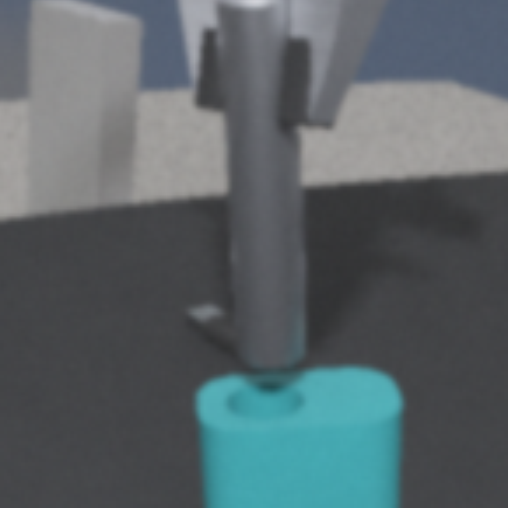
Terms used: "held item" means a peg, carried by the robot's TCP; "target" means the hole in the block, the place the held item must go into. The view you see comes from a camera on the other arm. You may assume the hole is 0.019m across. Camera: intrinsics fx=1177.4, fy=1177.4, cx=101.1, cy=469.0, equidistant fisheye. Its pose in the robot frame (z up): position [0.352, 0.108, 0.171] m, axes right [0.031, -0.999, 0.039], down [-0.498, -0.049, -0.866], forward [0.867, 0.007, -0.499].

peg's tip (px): [271, 354]
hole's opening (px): [265, 401]
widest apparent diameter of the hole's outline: 79 px
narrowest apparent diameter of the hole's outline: 36 px
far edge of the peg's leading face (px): [270, 339]
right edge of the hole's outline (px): [304, 399]
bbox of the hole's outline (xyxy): [225, 383, 304, 419]
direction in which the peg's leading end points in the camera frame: [0.11, 0.80, 0.59]
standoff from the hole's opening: 13 mm
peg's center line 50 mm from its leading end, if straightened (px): [261, 146]
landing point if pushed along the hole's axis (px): [273, 404]

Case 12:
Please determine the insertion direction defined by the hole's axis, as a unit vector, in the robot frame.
[0.00, -0.14, -0.99]

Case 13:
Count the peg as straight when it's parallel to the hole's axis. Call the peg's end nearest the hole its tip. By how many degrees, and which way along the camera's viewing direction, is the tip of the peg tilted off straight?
7° away from the camera

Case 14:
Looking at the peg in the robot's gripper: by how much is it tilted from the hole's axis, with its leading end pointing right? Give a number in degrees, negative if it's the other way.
0

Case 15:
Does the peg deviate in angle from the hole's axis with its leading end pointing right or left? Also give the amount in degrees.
0°

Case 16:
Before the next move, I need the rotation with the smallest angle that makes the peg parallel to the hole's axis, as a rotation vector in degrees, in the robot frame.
[0, 7, -1]

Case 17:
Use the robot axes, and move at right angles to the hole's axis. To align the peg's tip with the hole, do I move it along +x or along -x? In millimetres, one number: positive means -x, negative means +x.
-2
